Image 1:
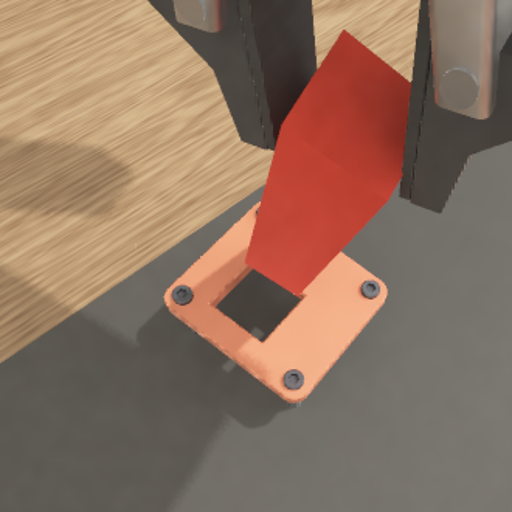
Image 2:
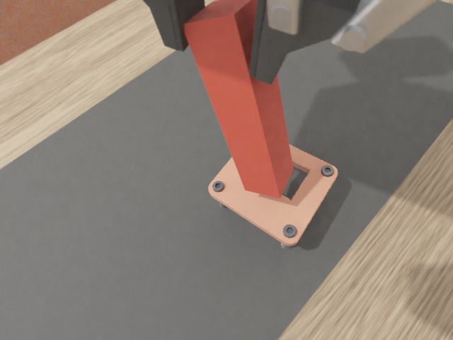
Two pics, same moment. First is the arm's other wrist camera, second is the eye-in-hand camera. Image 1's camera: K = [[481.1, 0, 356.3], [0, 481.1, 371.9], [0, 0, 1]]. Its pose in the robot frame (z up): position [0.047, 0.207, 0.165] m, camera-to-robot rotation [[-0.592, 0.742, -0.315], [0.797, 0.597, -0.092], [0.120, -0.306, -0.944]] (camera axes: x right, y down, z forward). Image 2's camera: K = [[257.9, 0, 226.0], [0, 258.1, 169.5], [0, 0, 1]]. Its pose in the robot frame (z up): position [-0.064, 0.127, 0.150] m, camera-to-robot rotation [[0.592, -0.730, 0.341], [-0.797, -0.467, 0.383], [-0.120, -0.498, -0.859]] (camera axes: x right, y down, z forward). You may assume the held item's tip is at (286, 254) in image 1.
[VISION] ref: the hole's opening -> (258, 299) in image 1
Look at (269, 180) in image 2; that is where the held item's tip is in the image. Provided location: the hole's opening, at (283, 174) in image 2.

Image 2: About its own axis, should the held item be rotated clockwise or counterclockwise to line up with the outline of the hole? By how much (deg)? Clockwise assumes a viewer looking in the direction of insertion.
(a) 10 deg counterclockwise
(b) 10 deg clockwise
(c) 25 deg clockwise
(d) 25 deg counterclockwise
b
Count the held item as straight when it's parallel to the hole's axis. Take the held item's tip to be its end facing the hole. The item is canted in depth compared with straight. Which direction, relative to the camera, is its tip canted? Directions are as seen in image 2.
Toward the camera
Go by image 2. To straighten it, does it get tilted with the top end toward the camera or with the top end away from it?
Top toward
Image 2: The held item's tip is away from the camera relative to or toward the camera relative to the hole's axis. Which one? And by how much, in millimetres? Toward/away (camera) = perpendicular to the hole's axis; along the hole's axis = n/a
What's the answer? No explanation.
Toward, 11 mm
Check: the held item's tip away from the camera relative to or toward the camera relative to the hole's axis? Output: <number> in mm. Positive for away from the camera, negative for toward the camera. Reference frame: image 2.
-11
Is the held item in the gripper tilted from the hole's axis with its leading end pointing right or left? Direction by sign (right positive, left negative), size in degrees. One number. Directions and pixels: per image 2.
+13
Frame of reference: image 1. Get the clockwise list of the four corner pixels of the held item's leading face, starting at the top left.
(275, 212), (327, 247), (297, 296), (244, 262)
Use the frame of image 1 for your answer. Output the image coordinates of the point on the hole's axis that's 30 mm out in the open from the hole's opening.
(249, 246)
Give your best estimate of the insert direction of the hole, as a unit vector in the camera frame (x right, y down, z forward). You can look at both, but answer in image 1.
[-0.12, 0.31, 0.94]
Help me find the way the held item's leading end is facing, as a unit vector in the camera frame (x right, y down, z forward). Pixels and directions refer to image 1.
[-0.29, 0.04, 0.96]
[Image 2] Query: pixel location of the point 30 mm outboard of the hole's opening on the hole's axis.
(288, 142)
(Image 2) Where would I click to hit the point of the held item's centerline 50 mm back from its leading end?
(244, 88)
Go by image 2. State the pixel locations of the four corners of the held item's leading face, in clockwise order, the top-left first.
(260, 164), (293, 170), (280, 198), (245, 190)
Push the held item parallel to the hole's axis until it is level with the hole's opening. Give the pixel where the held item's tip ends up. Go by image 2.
(268, 191)
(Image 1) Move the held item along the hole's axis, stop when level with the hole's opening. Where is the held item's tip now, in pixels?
(287, 275)
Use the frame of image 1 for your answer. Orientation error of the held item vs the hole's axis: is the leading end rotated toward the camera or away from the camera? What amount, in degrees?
Away, 17 deg
